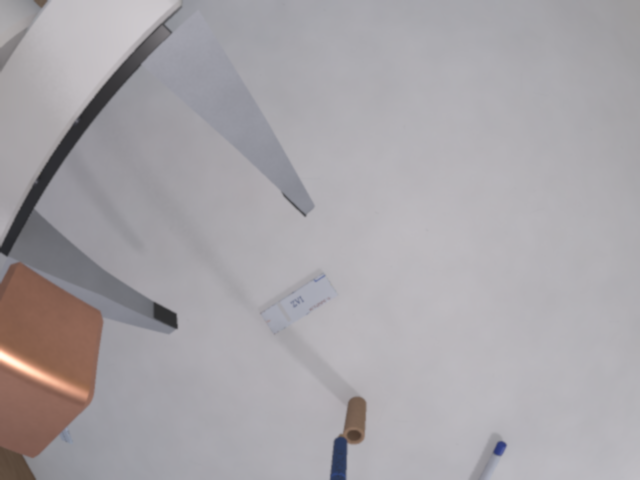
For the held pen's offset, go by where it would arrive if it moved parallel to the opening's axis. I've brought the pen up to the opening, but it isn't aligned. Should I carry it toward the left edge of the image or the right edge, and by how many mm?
The right edge, 7.2 mm

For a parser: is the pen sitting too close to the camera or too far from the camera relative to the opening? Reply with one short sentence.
It is too close to the camera.

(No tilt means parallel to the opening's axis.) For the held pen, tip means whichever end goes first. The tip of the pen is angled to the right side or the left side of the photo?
It is angled to the left side.

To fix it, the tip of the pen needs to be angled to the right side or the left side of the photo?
It needs to be angled to the right side.
